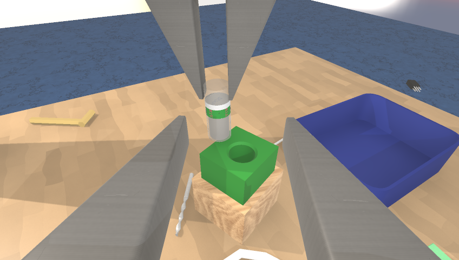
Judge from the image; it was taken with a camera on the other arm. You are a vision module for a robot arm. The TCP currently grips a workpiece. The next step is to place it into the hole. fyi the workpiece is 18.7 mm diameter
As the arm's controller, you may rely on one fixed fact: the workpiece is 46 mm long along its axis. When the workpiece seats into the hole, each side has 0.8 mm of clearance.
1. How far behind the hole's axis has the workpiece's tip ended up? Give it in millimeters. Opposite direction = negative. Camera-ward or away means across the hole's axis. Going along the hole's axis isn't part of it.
17.4
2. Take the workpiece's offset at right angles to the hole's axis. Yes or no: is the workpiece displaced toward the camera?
No
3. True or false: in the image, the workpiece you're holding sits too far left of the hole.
True
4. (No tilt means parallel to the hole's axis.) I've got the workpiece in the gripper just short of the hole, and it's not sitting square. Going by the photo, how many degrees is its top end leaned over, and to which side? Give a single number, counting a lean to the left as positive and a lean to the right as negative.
2°
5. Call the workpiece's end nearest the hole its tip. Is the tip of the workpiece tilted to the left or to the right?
The tip is tilted to the right.
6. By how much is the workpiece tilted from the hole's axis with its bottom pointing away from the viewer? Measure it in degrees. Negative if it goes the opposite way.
0
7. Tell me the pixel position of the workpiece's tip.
[219, 135]
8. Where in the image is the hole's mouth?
[242, 151]
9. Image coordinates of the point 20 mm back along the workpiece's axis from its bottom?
[218, 115]
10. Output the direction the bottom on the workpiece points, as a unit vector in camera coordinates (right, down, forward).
[0.03, 0.79, 0.61]
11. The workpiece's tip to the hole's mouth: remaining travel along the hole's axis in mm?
1.5 mm
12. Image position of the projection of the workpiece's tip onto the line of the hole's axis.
[242, 150]
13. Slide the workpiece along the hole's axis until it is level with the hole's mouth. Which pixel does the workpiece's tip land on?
[219, 136]
